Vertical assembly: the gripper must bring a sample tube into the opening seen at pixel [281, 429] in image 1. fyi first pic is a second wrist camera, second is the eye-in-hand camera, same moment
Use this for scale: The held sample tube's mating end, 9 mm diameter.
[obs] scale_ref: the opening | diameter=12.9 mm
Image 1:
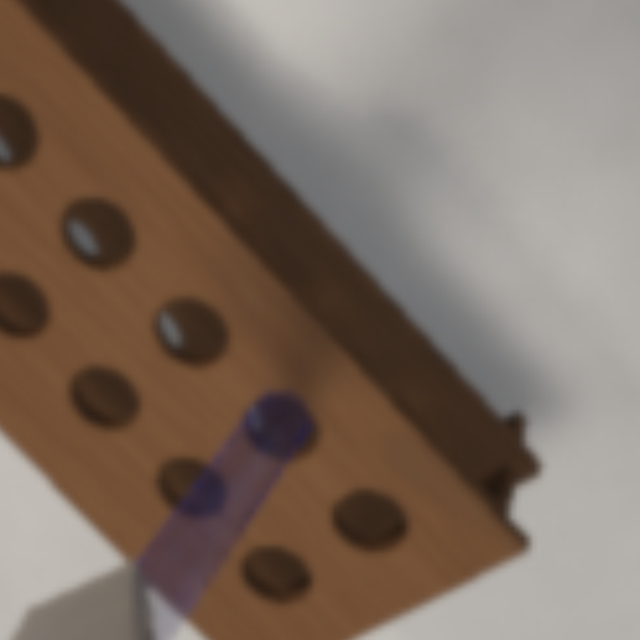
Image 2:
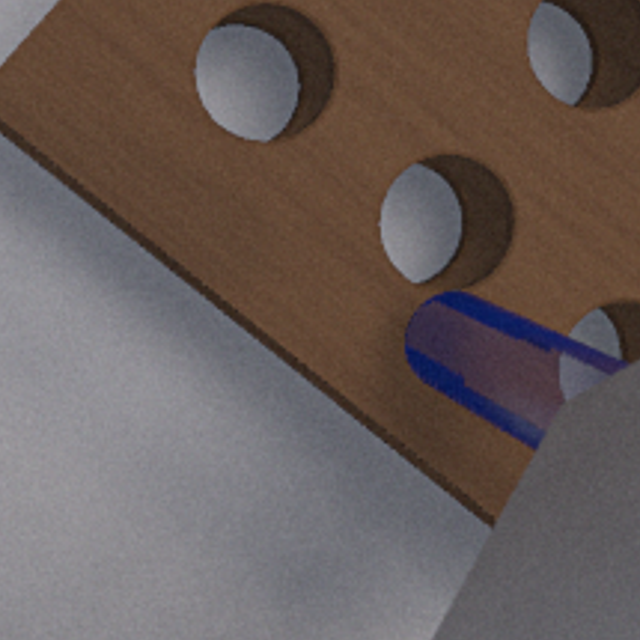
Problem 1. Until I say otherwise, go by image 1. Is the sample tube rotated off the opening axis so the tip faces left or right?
right
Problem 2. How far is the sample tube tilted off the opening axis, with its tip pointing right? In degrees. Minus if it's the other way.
+5.4
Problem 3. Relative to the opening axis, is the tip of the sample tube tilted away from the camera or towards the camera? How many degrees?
away, 4.6°
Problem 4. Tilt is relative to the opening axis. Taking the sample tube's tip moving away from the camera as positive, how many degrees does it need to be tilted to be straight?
-4.6°
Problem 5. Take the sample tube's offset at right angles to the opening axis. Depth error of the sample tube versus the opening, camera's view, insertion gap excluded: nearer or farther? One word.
nearer
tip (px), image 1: (284, 413)
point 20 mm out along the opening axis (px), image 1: (250, 498)
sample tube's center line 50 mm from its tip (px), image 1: (166, 582)
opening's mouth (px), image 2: (448, 222)
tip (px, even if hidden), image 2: (450, 339)
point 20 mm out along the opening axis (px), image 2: (492, 221)
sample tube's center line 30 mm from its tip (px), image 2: (550, 391)
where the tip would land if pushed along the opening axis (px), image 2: (429, 334)
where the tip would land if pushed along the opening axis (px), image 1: (300, 380)
